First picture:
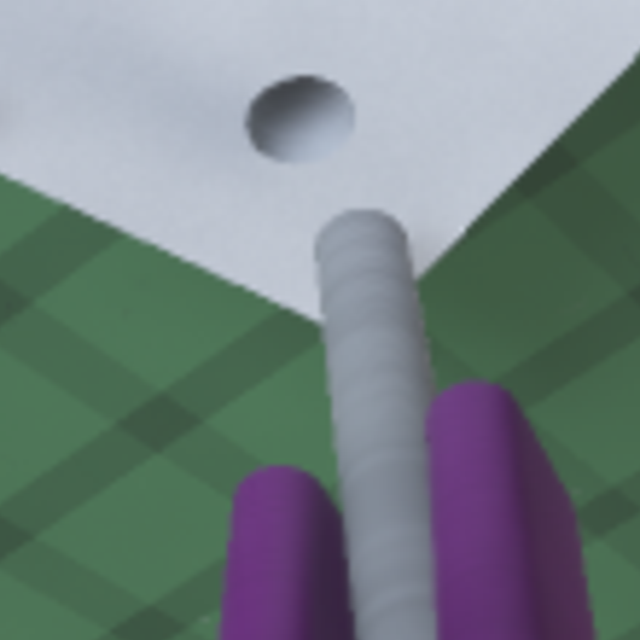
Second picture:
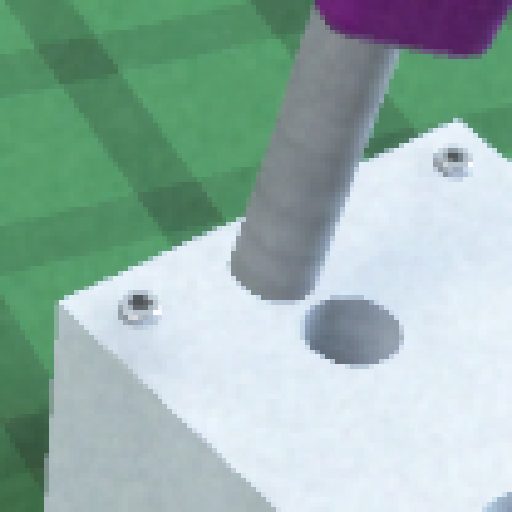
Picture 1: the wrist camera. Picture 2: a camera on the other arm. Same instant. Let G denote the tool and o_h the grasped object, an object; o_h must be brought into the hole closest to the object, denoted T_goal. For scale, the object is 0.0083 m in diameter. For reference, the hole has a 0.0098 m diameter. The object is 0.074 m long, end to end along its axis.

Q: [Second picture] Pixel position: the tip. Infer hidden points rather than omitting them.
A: [271, 277]

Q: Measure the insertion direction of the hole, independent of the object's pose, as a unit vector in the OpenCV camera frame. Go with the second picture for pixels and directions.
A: [-0.12, 0.71, 0.70]

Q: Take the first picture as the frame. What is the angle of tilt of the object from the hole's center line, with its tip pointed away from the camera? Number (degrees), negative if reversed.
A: +9

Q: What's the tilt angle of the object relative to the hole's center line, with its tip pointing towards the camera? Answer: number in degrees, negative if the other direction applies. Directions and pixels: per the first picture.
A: -9

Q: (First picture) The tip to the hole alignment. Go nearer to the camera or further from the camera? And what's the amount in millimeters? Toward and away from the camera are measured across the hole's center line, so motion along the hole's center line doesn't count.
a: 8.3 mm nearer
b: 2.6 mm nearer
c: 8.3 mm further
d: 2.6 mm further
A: a

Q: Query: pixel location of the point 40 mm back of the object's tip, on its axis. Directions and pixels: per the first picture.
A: [405, 549]

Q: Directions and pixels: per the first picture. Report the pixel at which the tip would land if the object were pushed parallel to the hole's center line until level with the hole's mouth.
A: [349, 185]

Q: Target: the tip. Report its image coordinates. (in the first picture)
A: [361, 244]

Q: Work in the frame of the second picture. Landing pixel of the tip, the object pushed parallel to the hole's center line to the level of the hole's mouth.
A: [263, 342]

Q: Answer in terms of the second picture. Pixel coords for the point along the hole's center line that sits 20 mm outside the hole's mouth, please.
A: [378, 169]

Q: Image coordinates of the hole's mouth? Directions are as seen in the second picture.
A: [352, 331]

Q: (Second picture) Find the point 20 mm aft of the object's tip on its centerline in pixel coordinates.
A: [329, 109]

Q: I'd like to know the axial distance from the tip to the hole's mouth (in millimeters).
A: 8.2 mm

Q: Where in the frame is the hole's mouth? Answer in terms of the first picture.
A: [300, 121]

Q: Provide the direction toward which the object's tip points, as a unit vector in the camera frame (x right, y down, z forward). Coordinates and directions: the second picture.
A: [-0.28, 0.70, 0.65]

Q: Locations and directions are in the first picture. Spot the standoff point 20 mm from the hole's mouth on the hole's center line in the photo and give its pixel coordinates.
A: [329, 272]
